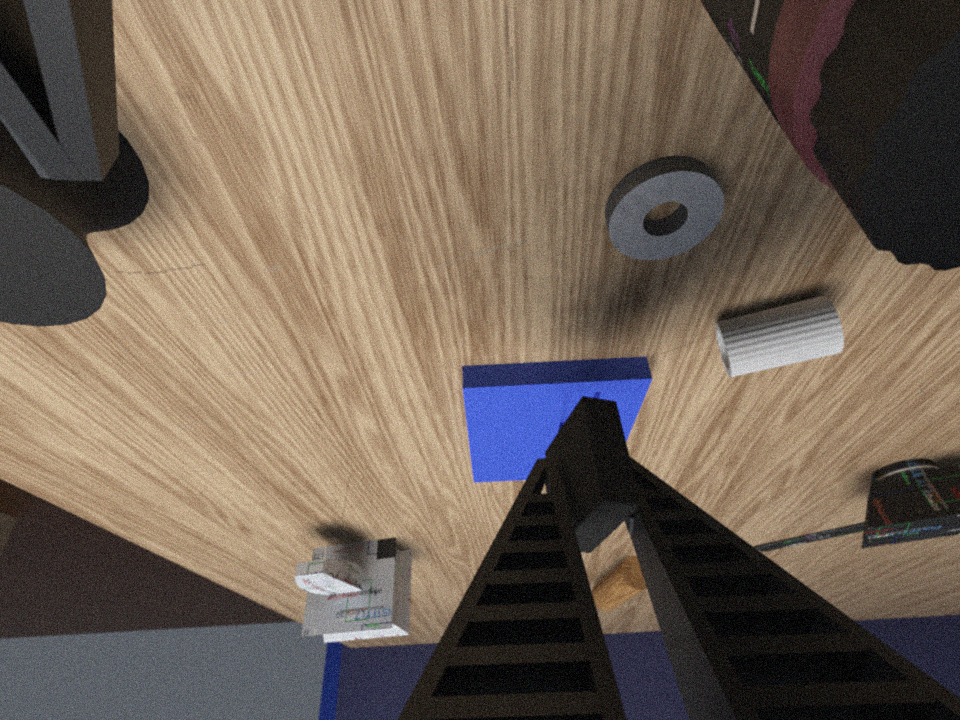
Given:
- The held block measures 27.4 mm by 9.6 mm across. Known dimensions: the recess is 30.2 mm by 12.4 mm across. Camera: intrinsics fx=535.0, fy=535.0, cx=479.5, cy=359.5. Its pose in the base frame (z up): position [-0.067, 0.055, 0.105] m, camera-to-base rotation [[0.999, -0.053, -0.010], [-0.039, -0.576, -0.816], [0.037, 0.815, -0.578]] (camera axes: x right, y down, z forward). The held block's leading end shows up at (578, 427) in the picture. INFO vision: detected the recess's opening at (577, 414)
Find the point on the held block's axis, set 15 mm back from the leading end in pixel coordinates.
(586, 475)

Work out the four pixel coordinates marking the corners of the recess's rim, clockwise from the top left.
(564, 393), (601, 391), (589, 432), (557, 434)

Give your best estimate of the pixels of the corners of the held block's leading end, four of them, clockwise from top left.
(582, 394), (616, 400), (574, 455), (544, 451)

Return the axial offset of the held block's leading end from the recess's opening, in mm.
26.0

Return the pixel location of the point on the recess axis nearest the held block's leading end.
(588, 481)

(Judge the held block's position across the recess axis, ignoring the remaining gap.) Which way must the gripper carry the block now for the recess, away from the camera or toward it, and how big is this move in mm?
Away from the camera, 40.7 mm.

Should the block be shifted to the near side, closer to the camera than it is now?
No

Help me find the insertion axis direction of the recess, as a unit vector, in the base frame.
[0.00, 0.00, -1.00]

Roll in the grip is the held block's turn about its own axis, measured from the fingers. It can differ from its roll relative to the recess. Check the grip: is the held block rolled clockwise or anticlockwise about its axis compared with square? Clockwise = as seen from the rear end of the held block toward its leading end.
Clockwise

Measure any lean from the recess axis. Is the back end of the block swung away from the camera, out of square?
No

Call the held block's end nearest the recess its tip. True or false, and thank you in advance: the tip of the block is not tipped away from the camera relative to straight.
False

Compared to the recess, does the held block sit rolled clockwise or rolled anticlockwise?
Clockwise

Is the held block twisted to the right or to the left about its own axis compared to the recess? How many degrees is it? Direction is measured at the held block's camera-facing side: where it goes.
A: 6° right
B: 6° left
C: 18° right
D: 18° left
C

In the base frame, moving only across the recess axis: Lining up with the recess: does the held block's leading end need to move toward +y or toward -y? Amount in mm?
39.9 mm -y

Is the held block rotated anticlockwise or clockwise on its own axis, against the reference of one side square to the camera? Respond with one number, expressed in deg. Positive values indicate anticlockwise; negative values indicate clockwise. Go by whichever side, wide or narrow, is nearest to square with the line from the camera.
-29

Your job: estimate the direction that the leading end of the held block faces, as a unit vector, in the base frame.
[0.01, -0.11, -0.99]
